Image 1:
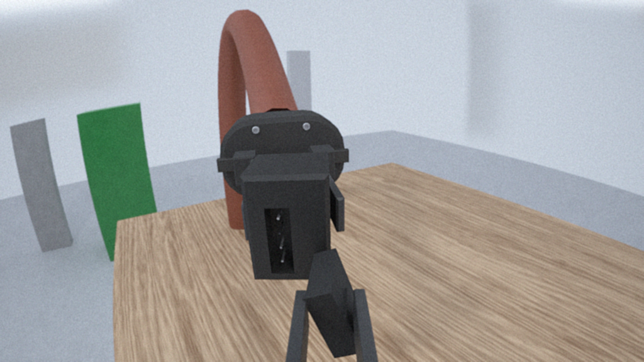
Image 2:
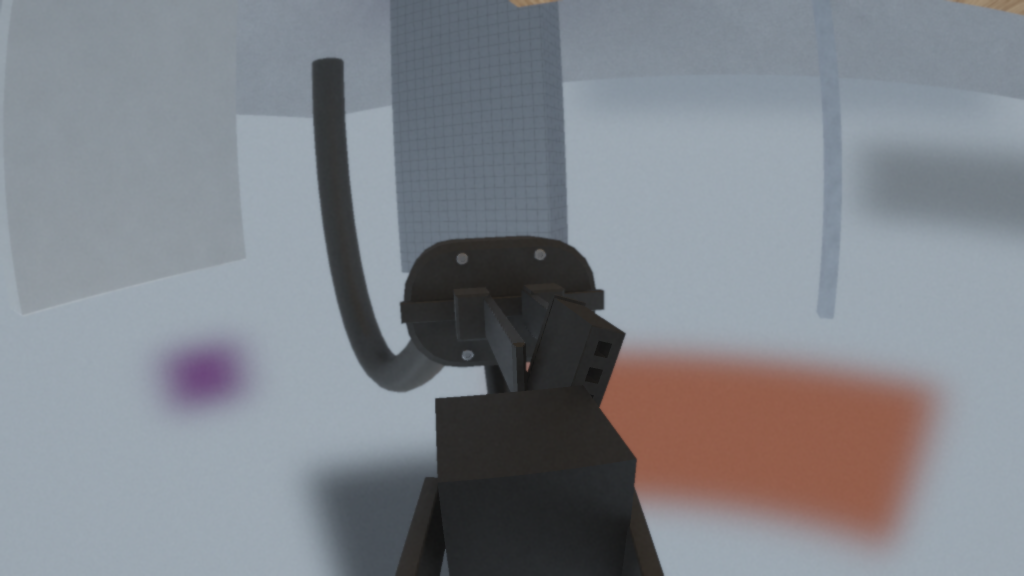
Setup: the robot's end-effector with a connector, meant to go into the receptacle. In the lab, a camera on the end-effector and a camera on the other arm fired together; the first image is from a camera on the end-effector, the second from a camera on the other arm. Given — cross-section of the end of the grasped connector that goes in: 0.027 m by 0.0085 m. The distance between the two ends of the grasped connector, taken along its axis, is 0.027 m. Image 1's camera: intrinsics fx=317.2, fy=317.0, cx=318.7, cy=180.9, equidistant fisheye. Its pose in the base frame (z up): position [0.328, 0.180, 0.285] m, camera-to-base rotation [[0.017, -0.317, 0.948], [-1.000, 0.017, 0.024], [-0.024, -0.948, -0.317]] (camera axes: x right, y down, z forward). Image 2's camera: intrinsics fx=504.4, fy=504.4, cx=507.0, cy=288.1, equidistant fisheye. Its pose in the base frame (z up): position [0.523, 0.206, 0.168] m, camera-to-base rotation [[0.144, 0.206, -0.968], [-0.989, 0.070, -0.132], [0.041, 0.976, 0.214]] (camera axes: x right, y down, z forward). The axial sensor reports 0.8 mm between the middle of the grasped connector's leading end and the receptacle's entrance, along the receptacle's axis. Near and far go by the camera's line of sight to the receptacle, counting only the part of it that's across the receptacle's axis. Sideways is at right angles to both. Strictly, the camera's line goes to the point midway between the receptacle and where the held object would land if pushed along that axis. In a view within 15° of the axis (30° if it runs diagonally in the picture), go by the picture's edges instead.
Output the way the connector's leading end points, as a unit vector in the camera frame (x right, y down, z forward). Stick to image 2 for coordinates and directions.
[0.22, 0.20, -0.95]
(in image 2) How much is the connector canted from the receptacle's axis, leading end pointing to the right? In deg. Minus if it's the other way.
4.2
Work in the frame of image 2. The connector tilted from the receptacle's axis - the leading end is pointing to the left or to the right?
right
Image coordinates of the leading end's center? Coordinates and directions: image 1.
[337, 278]
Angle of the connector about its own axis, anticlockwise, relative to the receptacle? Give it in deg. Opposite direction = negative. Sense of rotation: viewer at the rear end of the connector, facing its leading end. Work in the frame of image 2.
18.9
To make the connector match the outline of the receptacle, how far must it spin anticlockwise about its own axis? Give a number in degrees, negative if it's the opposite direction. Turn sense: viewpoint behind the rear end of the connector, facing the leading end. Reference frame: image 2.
-18.9
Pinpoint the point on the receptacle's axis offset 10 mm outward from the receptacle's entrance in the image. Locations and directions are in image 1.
[275, 257]
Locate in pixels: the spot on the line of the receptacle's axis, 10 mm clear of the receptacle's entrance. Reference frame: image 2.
[491, 442]
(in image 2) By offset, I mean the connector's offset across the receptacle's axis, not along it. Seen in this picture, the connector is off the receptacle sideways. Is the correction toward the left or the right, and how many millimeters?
Toward the left, 25.0 mm
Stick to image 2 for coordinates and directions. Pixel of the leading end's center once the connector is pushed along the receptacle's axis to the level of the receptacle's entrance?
[590, 389]
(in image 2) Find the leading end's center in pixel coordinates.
[589, 388]
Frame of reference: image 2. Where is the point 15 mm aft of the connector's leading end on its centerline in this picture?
[566, 364]
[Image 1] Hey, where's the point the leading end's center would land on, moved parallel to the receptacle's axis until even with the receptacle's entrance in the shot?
[337, 277]
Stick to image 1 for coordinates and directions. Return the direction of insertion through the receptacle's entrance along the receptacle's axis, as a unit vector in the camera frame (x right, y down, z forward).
[0.02, -0.32, 0.95]
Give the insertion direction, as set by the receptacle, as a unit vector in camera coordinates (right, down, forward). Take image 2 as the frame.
[0.14, 0.21, -0.97]
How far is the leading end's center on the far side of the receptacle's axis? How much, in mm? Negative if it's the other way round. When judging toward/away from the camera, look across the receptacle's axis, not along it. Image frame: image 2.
-7.6
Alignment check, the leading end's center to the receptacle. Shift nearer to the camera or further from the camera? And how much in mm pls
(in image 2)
7.6 mm further
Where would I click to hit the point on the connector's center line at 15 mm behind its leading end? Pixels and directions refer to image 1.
[335, 304]
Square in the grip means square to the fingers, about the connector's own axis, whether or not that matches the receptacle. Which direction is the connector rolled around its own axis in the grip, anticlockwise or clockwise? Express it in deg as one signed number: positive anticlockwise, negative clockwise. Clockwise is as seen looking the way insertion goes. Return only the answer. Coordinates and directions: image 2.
18.9
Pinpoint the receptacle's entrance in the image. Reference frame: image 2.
[497, 464]
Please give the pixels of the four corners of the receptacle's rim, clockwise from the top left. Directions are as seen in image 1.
[263, 208], [289, 207], [294, 273], [271, 273]
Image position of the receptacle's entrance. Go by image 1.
[279, 242]
